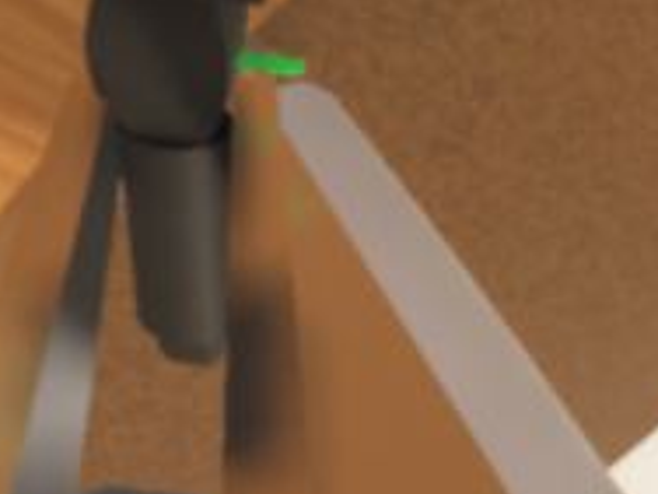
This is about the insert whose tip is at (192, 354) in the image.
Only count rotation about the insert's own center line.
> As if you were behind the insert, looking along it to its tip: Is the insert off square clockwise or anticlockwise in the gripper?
clockwise
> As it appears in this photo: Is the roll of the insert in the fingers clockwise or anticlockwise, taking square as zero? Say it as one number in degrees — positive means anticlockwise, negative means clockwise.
-12
